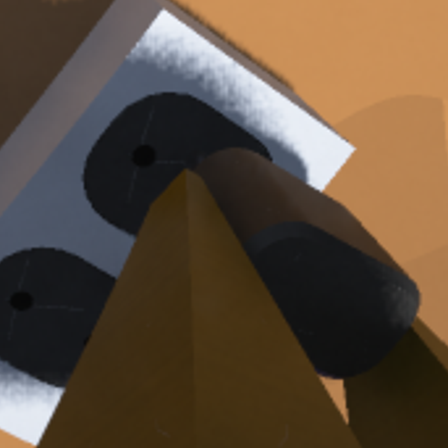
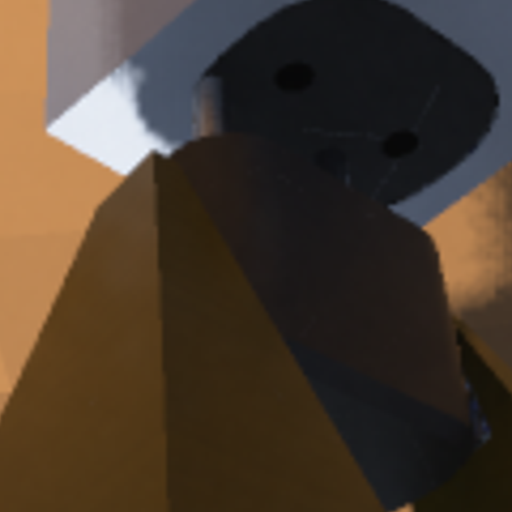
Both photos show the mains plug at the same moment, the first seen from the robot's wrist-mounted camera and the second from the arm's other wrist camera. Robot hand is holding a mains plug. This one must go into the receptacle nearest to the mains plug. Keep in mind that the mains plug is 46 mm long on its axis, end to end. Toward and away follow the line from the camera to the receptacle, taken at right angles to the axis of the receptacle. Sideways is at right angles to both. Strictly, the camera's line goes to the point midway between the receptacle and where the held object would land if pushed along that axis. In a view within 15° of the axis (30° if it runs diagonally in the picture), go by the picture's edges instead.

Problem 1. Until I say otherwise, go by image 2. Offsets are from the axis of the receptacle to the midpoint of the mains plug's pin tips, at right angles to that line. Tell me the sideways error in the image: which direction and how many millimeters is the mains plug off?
Left, 9 mm

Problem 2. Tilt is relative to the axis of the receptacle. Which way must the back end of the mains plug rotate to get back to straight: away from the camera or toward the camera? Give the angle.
Away from the camera, 2°

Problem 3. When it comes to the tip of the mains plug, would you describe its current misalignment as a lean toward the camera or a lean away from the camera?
Away

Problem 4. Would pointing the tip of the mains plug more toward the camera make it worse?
No

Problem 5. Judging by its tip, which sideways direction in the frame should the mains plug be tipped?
Left
